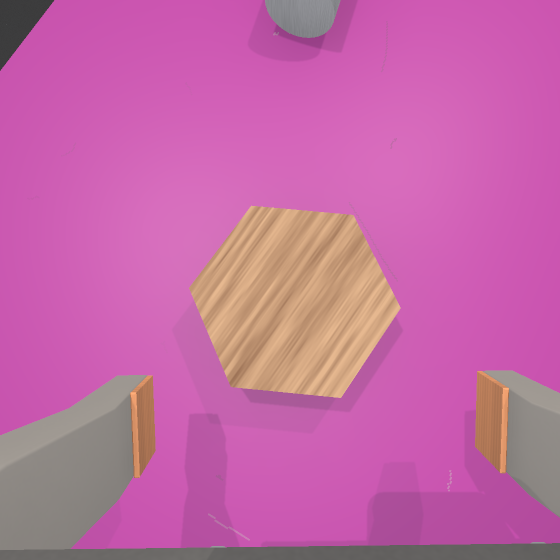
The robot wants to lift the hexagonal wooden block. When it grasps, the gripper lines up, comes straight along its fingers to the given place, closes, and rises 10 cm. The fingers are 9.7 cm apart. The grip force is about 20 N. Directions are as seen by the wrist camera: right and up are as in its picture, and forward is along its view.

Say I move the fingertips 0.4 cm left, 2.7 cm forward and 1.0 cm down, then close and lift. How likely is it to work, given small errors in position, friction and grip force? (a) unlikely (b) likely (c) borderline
a

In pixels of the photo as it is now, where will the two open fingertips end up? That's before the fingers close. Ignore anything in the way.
(165, 417) and (429, 414)

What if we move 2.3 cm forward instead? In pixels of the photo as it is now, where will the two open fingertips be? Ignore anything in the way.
(173, 393) and (445, 390)

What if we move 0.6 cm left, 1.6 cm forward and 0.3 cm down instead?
(150, 408) and (434, 404)

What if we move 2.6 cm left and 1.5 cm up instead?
(69, 362) and (389, 358)

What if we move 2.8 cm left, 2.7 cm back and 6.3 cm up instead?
(0, 183) and (409, 177)

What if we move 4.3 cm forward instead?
(186, 379) and (426, 376)

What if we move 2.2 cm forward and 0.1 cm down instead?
(172, 397) and (446, 393)

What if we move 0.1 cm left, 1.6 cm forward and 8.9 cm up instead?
(165, 137) and (449, 133)

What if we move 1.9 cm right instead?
(215, 413) and (536, 409)
